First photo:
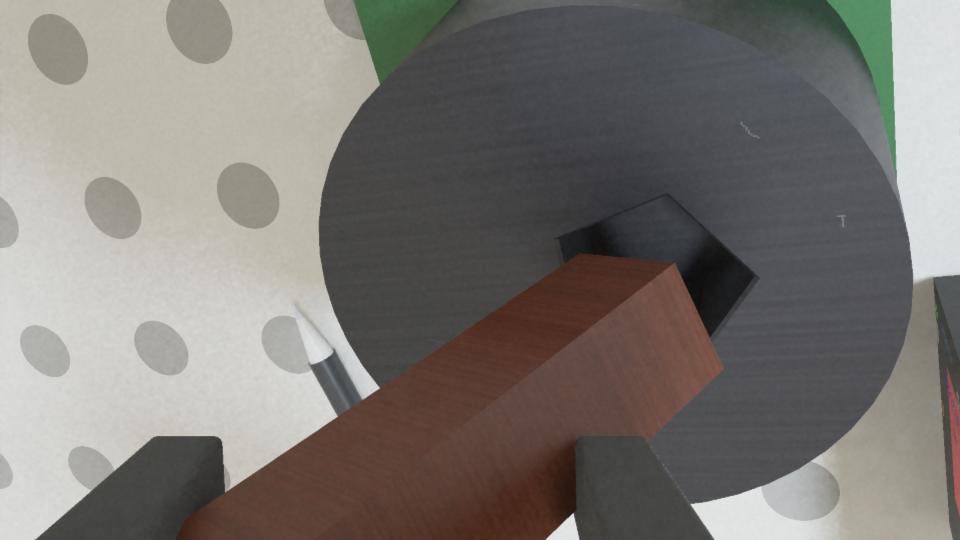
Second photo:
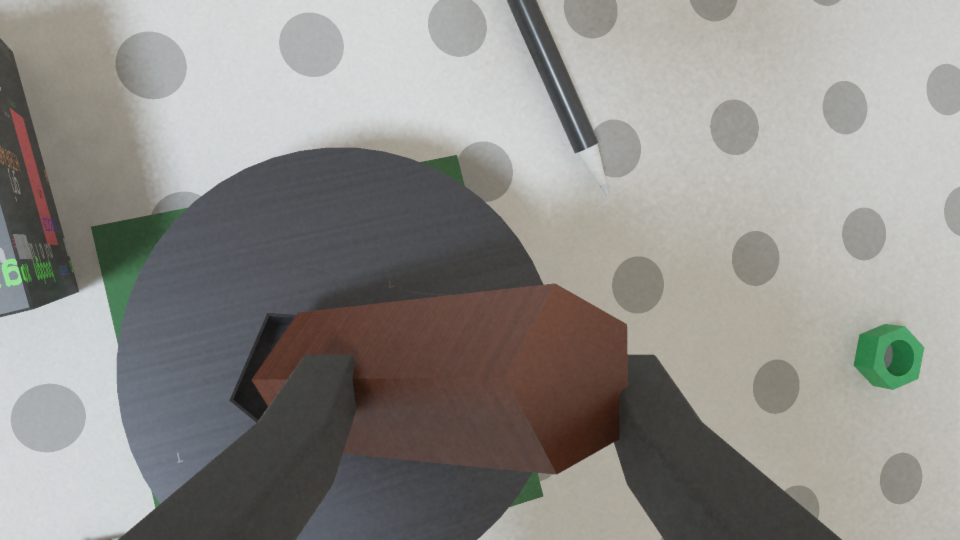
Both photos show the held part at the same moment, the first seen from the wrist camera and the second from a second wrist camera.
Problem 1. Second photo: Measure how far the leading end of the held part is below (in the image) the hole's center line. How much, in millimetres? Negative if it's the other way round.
0

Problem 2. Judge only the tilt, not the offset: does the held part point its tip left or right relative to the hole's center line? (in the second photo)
Left

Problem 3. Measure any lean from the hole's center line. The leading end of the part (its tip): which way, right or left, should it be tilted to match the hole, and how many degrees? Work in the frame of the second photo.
Right, 26°

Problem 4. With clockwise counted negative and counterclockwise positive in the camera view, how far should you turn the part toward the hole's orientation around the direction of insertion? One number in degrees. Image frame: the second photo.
+15°

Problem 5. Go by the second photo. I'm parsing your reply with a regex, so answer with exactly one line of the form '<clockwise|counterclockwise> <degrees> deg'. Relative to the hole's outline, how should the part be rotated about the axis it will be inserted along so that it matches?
counterclockwise 15 deg

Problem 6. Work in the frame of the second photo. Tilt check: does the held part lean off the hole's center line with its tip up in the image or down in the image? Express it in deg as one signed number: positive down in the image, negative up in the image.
0
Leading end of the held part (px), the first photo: (638, 328)
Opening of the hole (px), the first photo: (649, 285)
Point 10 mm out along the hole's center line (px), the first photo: (642, 320)
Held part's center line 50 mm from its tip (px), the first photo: (411, 513)
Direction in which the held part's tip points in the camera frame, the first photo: [0.66, -0.41, 0.63]
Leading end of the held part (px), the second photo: (315, 380)
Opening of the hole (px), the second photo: (309, 380)
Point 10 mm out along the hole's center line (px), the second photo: (313, 379)
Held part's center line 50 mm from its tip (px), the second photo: (469, 378)
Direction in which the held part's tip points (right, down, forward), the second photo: [-0.66, 0.09, 0.74]
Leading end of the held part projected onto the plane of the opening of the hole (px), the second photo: (310, 380)
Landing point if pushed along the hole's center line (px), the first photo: (647, 284)

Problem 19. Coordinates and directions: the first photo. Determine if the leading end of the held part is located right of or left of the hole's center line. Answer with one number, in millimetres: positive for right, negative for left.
0
